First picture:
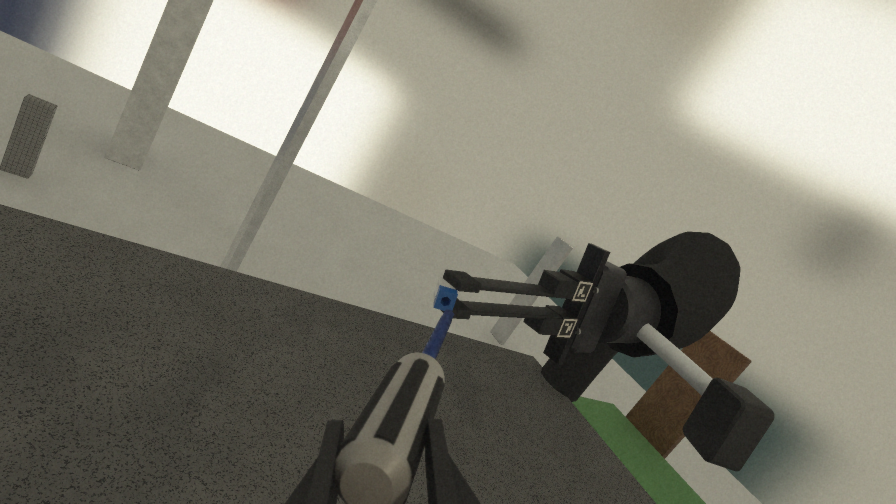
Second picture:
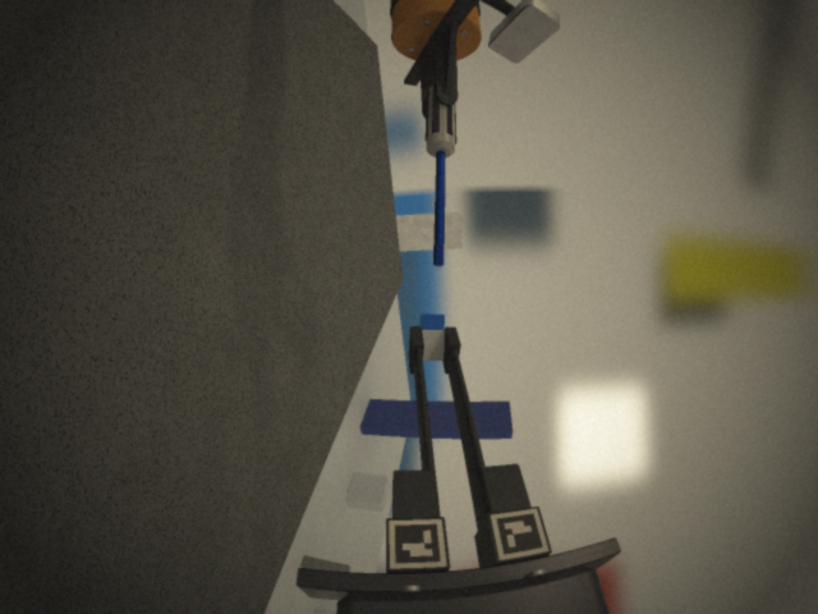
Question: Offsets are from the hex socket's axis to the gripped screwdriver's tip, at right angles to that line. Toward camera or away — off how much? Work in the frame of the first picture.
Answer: 2.8 mm toward the camera.

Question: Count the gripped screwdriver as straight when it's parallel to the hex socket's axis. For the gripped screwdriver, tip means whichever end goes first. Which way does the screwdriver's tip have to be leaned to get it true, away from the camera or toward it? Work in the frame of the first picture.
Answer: Toward

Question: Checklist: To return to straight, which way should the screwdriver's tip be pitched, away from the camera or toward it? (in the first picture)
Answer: The tip should be pitched 6.6° toward the camera.

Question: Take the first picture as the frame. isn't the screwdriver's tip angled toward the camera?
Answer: no

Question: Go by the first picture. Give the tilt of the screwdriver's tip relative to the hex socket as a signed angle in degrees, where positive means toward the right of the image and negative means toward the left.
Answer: +9.0°

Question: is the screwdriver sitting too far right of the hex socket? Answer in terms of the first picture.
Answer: yes

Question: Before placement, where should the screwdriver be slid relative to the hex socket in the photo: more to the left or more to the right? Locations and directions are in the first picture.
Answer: It should be slid more to the left.
